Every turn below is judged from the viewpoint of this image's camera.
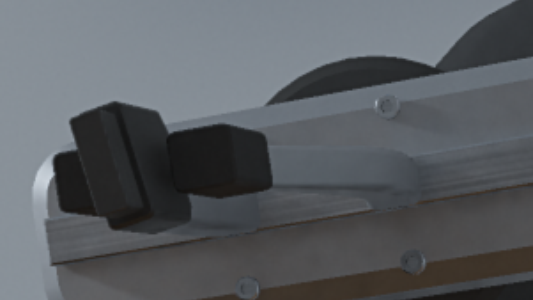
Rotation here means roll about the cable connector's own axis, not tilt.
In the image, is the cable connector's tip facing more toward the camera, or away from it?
Toward
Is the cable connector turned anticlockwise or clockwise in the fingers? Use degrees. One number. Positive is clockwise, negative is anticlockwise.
-8.9
